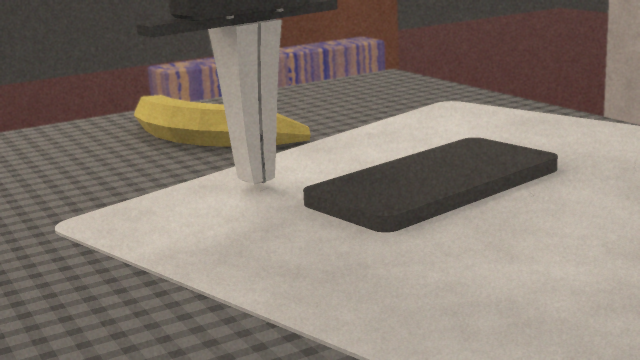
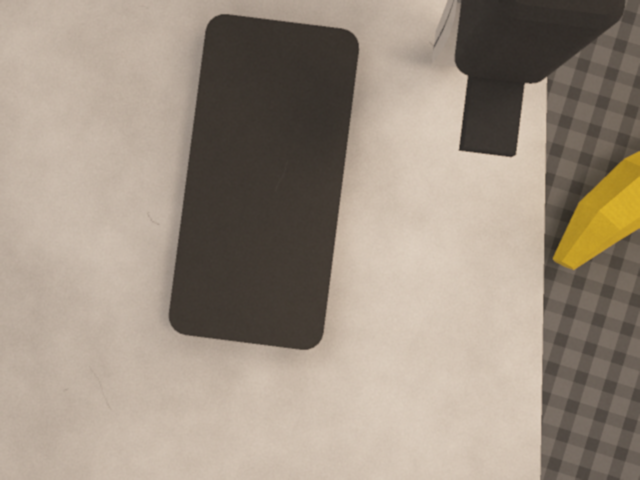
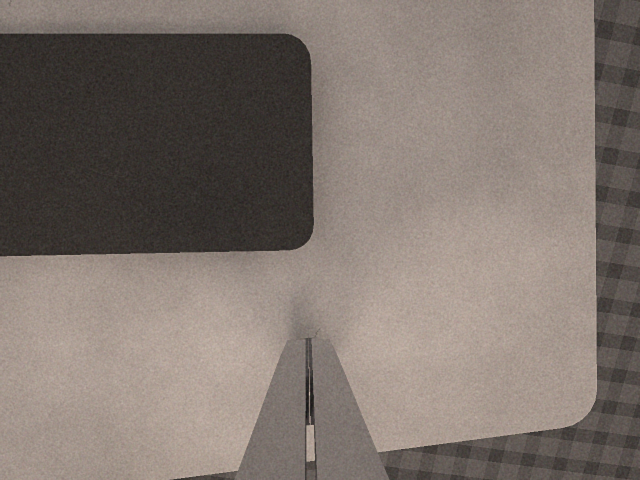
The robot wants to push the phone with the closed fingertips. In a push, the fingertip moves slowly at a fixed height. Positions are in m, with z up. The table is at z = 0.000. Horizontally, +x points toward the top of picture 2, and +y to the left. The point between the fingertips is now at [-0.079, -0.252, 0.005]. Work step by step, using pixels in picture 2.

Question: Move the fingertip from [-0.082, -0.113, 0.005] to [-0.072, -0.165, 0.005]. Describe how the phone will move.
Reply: Center of mass: [265, 182]
Path: [150, 56] to [263, 35]
Looking along the push, its line passes 0.067 m left of the center of mass.
Pushing on the left turns it clockwise.
Answer: It slides, and turns clockwise by about 20° (seen from above).
